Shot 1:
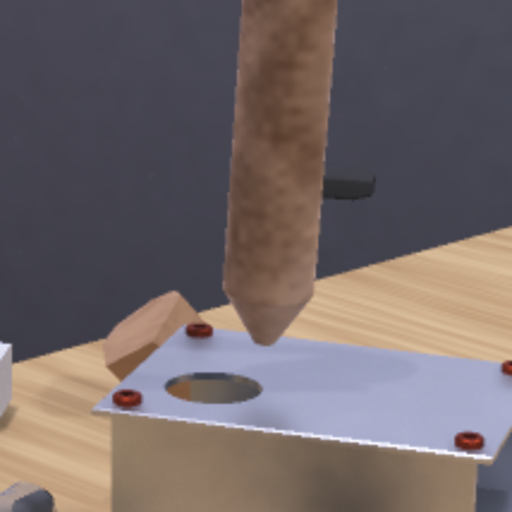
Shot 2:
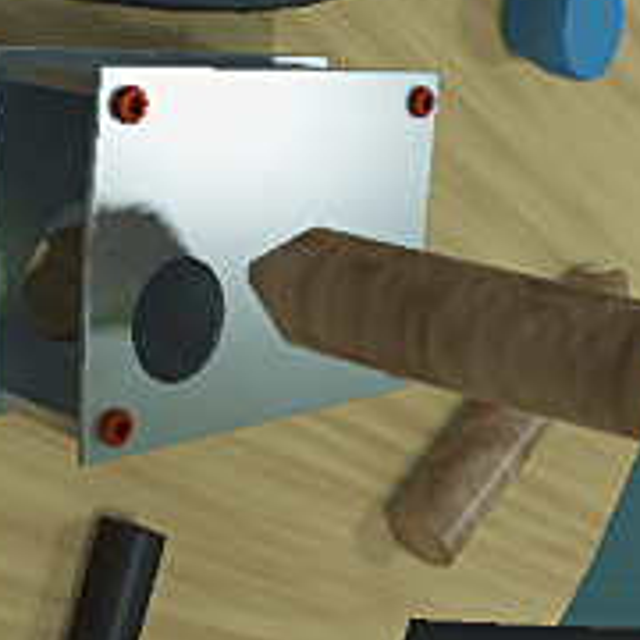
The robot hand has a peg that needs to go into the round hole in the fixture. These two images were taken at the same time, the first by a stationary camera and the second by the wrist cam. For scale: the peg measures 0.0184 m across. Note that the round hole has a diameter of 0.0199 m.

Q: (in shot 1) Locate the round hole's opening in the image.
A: x=213, y=387
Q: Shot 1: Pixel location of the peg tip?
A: x=264, y=342
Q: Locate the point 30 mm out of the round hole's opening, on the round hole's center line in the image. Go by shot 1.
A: x=217, y=243
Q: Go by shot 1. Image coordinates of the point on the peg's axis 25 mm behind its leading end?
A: x=273, y=223
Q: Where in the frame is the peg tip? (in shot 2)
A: x=255, y=272
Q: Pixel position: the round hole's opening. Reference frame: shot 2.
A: x=179, y=320
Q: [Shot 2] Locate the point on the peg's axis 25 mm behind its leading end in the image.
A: x=385, y=306
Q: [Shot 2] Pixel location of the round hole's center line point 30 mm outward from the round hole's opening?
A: x=324, y=365
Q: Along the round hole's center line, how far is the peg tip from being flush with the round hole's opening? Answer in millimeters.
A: 8.1 mm
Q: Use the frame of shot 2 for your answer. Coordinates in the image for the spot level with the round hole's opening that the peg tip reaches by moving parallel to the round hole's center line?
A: x=219, y=262
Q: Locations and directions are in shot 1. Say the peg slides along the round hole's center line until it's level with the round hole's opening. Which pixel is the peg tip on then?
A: x=263, y=380
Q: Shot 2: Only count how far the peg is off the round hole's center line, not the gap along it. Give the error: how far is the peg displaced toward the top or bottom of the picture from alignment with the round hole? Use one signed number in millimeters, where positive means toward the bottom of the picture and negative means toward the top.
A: -10.4 mm
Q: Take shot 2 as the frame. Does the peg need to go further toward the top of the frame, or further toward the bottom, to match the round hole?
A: Further toward the bottom
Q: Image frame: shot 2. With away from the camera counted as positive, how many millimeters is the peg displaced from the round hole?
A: 5.1 mm
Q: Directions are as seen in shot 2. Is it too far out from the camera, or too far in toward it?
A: Too far out from the camera, 5.1 mm.
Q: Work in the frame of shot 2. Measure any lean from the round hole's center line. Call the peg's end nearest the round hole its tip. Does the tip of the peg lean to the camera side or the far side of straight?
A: It leans to the camera side, by 2.8°.
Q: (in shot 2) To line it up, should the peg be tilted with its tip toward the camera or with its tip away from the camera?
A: Tilt it 2.8° with its tip away from the camera.
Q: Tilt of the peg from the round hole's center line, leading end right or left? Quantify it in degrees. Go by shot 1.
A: left, 2.3°
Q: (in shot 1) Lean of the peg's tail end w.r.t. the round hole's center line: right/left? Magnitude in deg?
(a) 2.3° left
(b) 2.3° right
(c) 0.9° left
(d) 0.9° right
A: b
